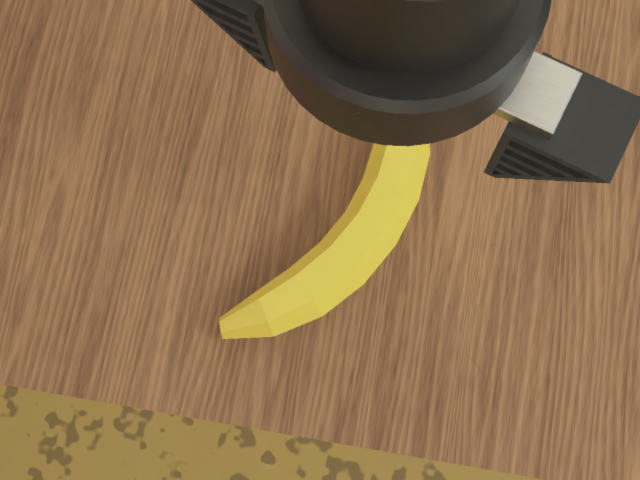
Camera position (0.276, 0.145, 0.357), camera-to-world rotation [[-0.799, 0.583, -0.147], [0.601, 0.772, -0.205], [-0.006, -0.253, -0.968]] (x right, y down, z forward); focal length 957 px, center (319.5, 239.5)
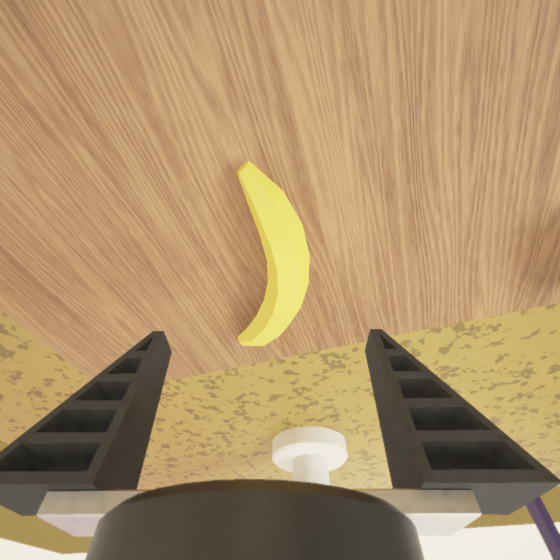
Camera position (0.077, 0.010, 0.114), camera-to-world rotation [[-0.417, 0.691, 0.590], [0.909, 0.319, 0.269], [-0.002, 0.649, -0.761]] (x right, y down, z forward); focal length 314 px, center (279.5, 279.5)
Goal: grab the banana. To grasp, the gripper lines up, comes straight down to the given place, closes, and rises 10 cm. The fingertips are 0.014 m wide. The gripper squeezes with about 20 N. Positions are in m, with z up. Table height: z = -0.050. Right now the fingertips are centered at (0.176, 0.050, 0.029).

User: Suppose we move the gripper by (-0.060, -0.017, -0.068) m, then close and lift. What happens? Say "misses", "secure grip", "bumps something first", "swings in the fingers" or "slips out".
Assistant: misses
